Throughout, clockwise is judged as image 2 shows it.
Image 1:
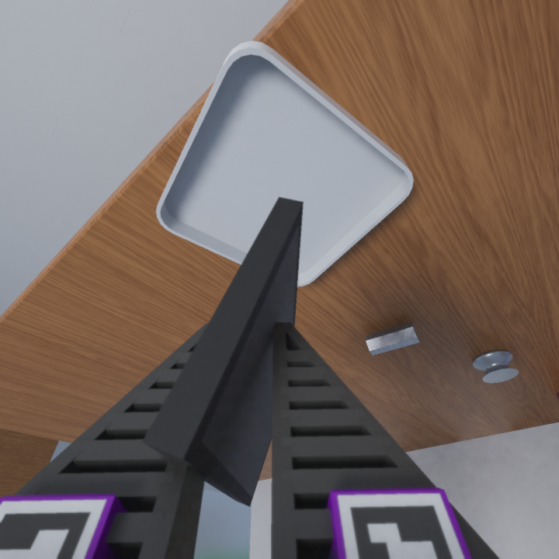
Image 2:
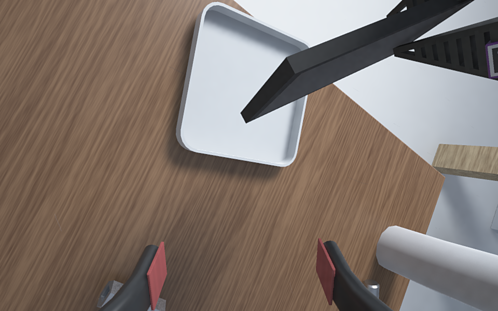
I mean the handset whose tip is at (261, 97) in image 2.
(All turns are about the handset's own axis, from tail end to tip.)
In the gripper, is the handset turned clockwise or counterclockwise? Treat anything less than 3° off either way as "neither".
counterclockwise
